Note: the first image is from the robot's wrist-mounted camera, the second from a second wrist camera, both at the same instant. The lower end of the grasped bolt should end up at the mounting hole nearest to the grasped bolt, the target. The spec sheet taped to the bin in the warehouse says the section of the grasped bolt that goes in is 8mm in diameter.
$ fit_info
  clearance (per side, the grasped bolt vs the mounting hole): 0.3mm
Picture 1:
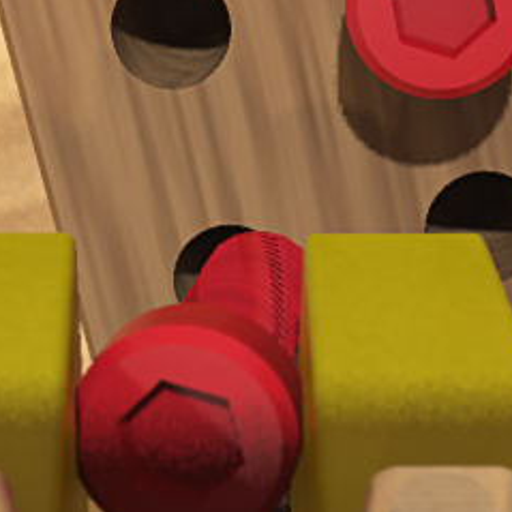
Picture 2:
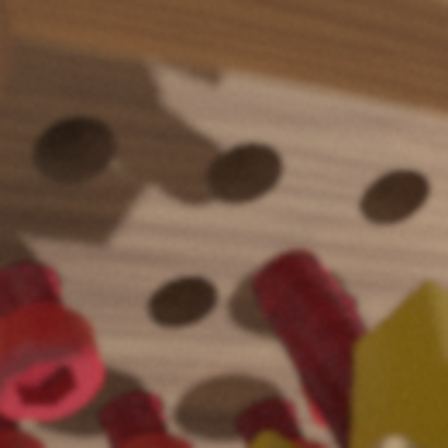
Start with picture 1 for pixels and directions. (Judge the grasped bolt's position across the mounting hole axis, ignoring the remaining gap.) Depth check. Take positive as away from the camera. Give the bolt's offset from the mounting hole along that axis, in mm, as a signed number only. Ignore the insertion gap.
-3.7
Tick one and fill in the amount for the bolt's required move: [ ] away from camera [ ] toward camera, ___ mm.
Away from camera, 3.7 mm
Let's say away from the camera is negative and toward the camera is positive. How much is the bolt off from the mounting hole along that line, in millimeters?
+3.7 mm
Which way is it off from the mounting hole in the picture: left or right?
Right
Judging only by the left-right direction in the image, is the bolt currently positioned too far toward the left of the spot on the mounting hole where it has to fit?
No
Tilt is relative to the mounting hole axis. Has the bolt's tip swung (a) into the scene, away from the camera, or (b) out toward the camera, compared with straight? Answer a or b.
a
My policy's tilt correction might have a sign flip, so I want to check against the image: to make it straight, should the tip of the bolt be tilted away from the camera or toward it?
The tip should be tilted toward the camera.
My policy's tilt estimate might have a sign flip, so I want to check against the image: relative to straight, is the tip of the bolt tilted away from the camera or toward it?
The tip is tilted away from the camera.
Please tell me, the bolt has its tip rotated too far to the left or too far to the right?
Too far to the right.
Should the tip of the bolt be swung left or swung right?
It should be swung left.
